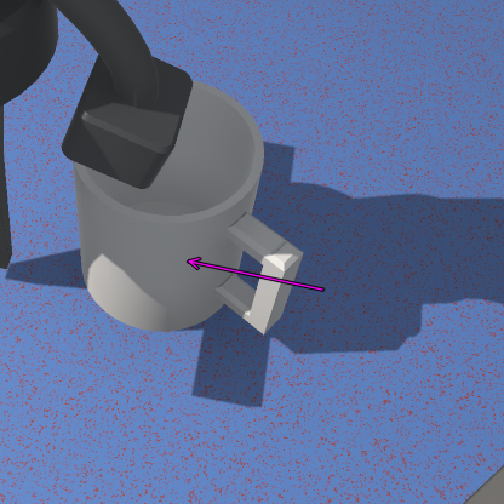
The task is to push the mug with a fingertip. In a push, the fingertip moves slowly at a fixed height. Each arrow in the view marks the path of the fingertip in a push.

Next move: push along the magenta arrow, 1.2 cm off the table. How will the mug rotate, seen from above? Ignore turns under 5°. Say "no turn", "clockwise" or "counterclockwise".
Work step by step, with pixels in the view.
The push goes from (322, 289) to (189, 261).
In the view, it goes mostly left.
The center of mass is at (173, 226). Projected to the push's height, it's at (170, 256).
The push's line passes through the center of mass.
Pushing left, through the center of mass, slides it with almost no turn.
Answer: no turn
